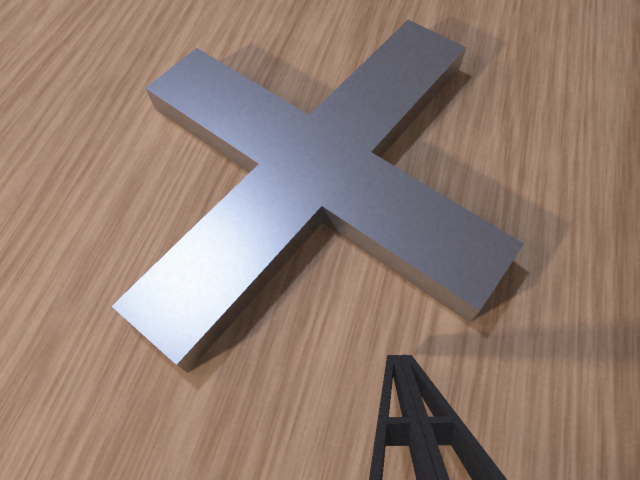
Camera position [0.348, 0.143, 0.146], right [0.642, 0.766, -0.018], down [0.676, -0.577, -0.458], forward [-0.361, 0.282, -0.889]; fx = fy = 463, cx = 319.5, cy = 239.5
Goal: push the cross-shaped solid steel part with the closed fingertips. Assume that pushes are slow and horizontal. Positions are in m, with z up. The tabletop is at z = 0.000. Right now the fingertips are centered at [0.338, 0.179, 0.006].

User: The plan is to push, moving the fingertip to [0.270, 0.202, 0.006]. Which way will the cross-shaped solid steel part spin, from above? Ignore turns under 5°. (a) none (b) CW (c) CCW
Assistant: a
